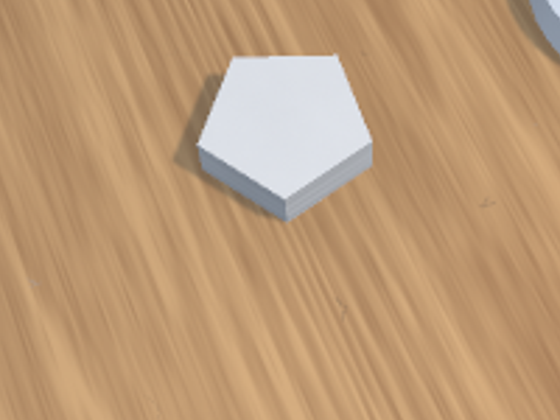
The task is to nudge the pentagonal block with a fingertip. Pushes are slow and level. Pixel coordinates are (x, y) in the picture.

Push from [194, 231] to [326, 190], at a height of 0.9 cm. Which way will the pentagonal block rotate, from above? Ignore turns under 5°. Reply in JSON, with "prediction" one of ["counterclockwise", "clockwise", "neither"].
{"prediction": "counterclockwise"}
